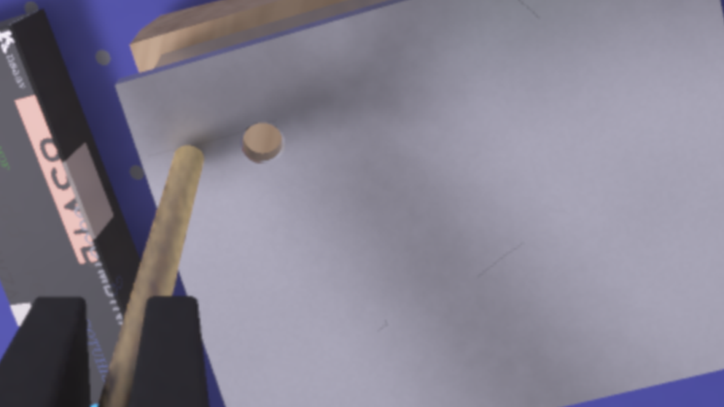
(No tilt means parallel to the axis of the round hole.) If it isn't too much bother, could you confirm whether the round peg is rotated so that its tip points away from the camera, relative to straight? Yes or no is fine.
No

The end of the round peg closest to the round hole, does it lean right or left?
It leans right.

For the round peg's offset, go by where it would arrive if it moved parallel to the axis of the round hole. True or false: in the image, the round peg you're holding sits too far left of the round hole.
True

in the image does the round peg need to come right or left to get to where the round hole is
right

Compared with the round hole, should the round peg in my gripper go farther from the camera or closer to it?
It should go closer to the camera.

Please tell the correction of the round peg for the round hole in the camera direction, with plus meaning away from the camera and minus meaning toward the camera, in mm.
-3.2 mm

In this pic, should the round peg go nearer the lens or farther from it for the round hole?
Nearer
